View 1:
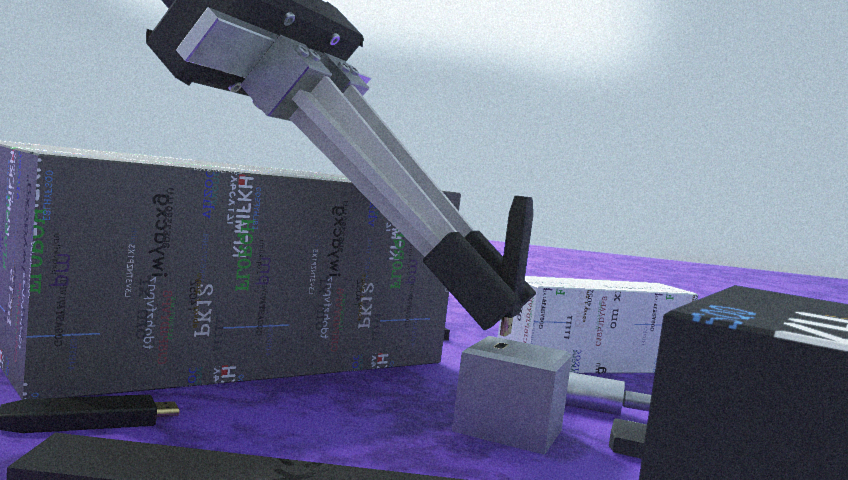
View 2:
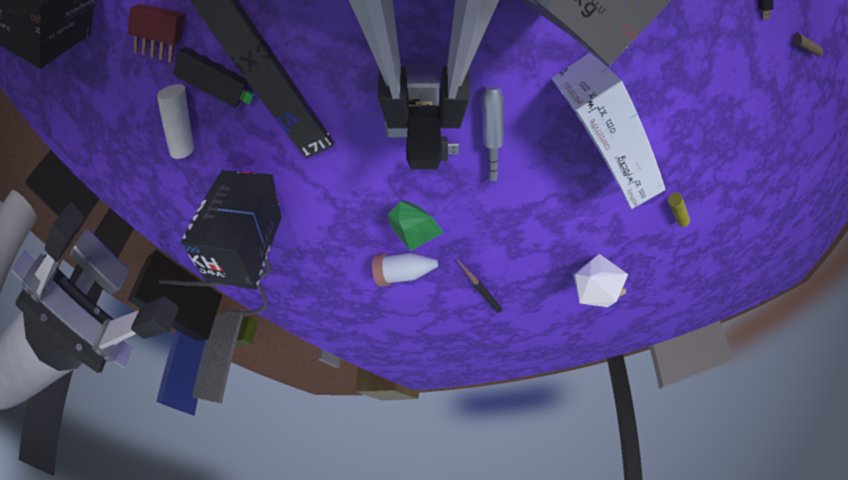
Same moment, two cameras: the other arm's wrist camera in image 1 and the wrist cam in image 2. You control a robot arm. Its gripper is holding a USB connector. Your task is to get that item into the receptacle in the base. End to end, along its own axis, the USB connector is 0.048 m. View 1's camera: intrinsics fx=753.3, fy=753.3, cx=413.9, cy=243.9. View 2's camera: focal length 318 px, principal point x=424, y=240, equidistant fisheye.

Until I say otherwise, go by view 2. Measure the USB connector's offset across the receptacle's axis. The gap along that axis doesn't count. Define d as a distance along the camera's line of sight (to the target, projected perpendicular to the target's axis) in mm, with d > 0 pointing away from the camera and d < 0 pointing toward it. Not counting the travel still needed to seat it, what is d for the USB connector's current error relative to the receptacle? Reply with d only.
-1
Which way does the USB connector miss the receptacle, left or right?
right
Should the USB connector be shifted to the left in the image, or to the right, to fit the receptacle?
It should be shifted to the left.
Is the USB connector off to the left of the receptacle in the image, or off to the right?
It's off to the right.
